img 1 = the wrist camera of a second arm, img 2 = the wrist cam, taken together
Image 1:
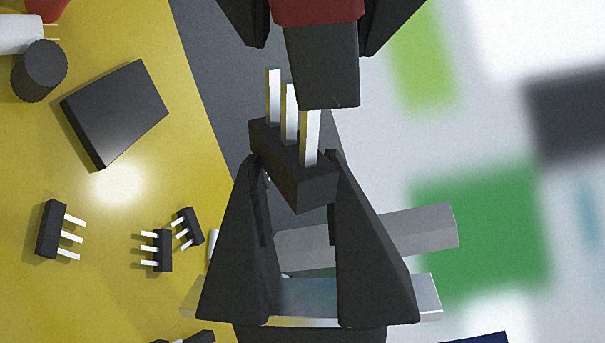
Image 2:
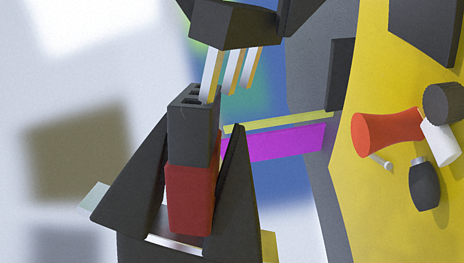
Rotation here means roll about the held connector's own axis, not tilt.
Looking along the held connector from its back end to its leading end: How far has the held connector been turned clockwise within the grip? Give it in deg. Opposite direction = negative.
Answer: 33
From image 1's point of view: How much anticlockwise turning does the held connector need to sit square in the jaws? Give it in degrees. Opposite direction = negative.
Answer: -33
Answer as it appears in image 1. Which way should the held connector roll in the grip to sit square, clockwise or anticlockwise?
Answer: clockwise
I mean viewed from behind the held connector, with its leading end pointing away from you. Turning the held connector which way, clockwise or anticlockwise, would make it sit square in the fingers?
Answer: anticlockwise
